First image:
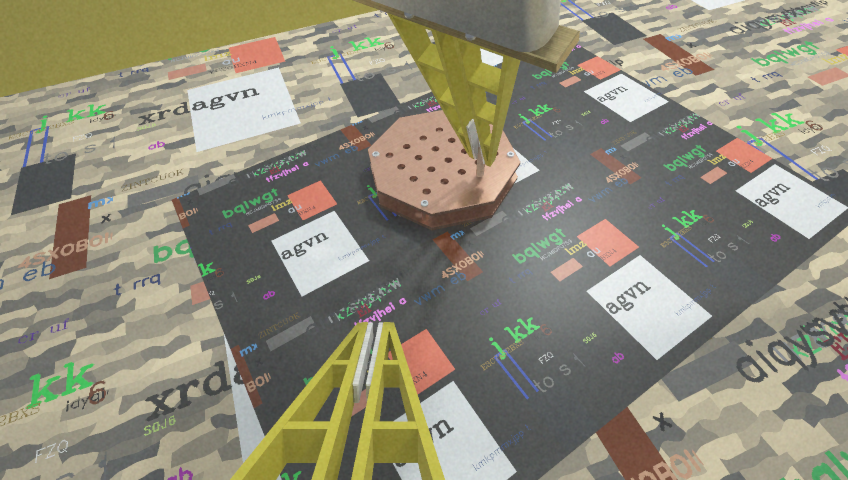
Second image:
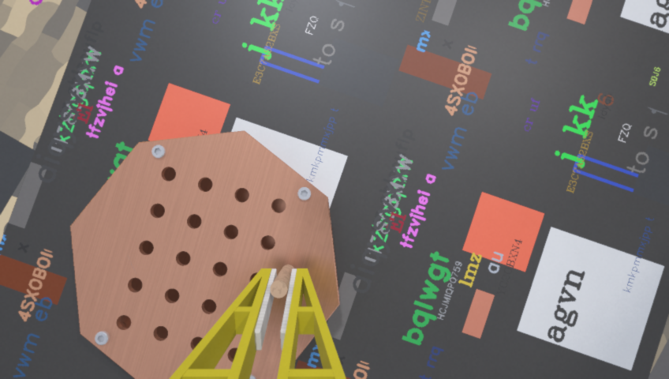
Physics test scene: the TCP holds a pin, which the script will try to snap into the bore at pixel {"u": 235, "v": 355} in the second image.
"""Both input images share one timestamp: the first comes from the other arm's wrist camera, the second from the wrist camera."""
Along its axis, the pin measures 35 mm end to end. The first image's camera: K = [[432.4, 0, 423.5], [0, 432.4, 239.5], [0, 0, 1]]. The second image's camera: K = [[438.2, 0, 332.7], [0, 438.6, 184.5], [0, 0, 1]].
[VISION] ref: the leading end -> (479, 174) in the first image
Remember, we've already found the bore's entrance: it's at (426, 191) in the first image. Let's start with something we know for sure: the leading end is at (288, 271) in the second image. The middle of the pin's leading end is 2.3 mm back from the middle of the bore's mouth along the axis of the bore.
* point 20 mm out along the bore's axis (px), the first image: (425, 171)
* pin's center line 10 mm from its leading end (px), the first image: (480, 164)
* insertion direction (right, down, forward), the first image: [0.03, 0.60, 0.80]
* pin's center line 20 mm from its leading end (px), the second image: (283, 280)
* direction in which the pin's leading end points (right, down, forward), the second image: [-0.01, 0.03, 1.00]
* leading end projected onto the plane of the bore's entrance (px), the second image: (288, 270)
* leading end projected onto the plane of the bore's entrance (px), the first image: (479, 176)
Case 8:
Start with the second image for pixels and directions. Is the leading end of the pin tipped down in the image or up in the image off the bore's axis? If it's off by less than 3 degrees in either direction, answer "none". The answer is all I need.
none
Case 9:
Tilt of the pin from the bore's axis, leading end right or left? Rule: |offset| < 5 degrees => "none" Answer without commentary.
none
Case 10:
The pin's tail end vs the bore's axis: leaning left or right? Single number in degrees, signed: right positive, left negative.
1
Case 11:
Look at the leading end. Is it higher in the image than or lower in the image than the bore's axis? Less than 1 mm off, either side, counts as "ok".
higher
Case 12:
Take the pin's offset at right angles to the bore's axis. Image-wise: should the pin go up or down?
Down
